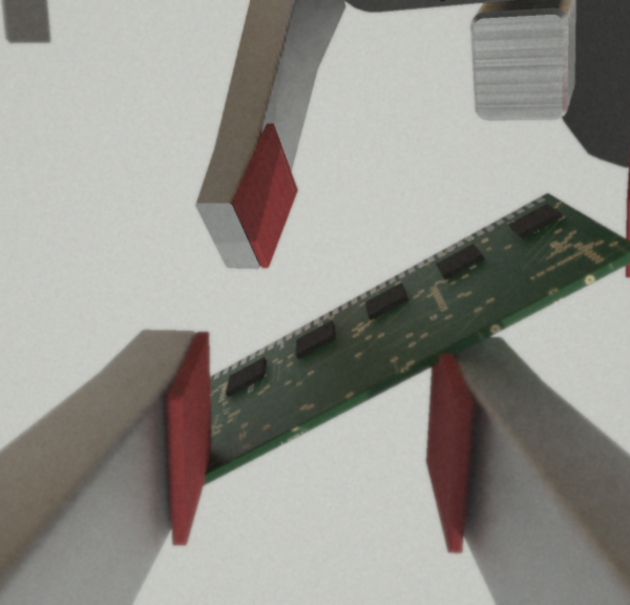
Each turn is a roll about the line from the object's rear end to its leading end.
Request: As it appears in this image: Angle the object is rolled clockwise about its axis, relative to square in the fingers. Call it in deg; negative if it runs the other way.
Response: -31
